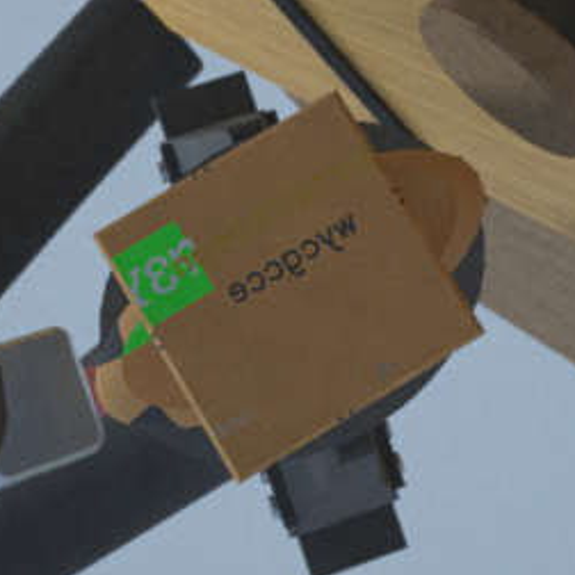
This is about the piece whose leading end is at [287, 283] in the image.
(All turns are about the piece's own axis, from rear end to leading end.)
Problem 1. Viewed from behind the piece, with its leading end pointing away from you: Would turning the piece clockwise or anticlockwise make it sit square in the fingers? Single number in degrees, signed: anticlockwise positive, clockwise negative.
+12
